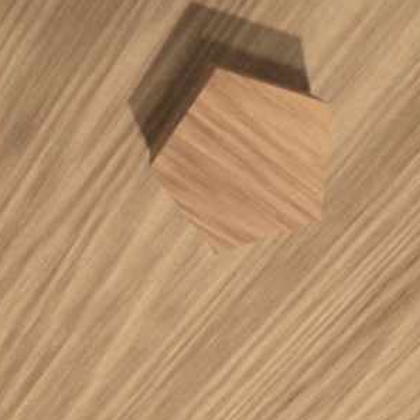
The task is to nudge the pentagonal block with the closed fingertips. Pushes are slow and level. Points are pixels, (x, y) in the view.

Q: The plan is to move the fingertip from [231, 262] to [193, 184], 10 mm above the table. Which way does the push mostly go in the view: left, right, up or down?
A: up

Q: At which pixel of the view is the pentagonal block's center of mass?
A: [241, 157]

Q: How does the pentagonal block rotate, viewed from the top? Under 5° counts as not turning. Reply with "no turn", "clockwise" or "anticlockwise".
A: clockwise
